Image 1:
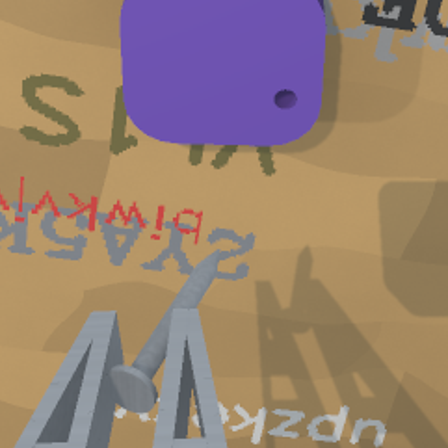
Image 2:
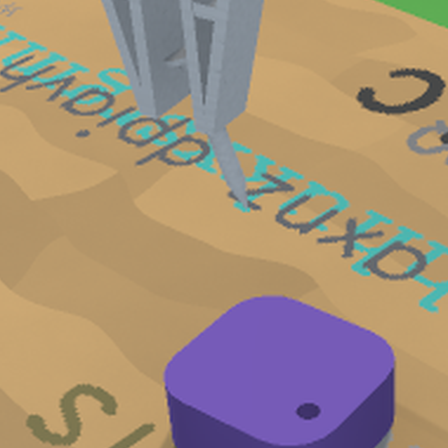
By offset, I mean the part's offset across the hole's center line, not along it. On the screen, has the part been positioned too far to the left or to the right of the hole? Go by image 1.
It has been positioned too far to the left.

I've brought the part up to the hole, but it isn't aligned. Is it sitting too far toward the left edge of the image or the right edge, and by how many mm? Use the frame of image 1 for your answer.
The left edge, 10.9 mm

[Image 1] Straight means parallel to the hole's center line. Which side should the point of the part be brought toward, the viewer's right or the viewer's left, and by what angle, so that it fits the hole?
The viewer's left, 20.6°

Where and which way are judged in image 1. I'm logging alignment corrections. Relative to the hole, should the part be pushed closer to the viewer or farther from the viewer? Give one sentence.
It should be pushed closer to the viewer.

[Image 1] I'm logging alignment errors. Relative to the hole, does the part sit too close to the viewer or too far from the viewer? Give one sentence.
It sits too far from the viewer.
